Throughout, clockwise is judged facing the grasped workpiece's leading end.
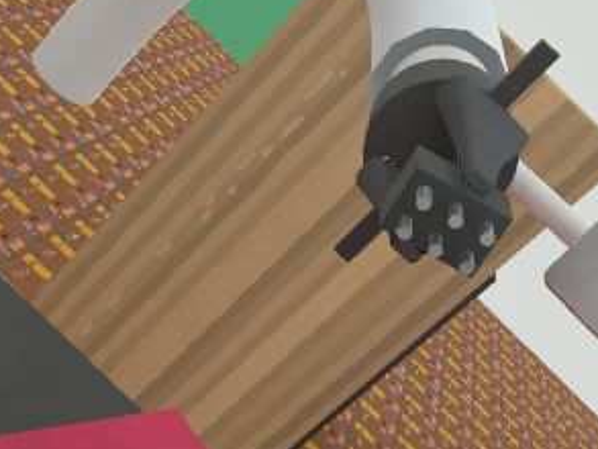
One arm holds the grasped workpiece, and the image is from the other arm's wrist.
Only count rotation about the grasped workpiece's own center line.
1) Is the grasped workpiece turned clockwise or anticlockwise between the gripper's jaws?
Anticlockwise

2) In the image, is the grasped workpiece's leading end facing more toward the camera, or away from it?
Toward

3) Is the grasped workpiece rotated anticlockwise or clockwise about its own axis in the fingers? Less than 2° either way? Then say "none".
Anticlockwise
